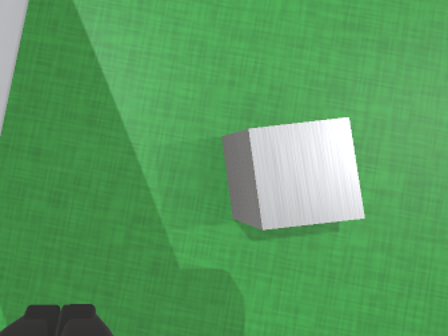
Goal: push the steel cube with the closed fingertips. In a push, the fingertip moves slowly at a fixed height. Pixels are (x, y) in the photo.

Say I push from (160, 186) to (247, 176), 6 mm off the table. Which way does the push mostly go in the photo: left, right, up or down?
right

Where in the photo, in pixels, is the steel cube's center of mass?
(285, 172)

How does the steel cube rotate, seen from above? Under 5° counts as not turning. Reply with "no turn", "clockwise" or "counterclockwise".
no turn
